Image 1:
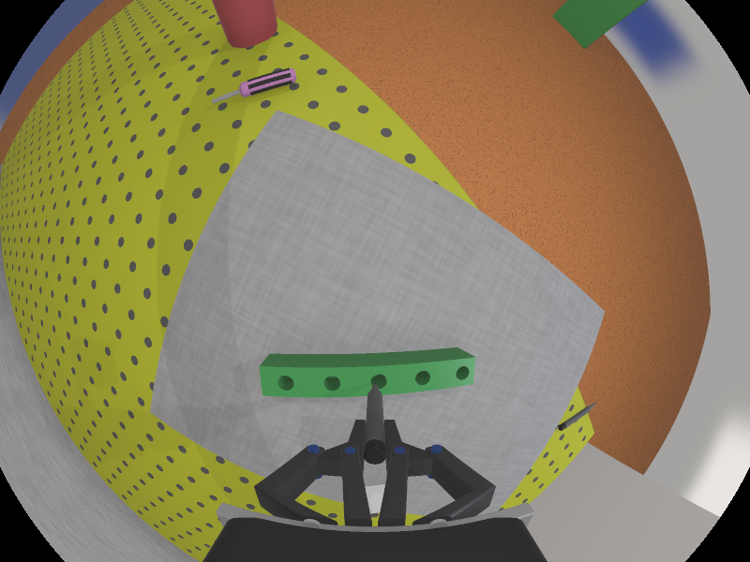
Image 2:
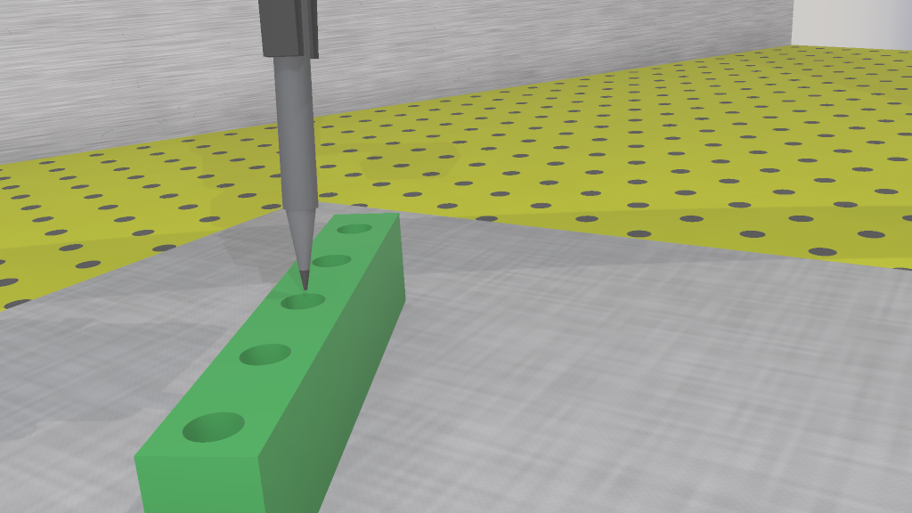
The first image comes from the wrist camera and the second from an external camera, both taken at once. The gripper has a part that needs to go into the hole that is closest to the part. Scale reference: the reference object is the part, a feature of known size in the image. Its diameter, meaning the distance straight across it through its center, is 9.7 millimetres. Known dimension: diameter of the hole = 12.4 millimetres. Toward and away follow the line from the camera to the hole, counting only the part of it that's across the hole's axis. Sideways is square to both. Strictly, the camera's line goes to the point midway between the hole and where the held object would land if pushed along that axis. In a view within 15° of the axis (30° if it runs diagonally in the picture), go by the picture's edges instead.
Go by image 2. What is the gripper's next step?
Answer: Tilt the part's tail end 3 degrees left and 8 degrees to the near side, pivoting on its leading end. Shift the part 1.1 mm left and 3.0 mm to the near side. Then guide it straight in.
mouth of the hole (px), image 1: (378, 381)
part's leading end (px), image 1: (374, 382)
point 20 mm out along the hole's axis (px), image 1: (383, 392)
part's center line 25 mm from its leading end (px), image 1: (374, 397)
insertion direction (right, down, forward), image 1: [-0.15, -0.01, 0.99]
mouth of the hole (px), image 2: (303, 301)
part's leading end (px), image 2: (305, 289)
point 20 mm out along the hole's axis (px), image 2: (295, 232)
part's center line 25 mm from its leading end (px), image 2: (300, 200)
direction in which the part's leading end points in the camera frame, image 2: [0.03, 0.98, 0.17]
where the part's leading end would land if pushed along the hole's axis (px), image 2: (306, 297)
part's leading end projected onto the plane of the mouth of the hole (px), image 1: (374, 381)
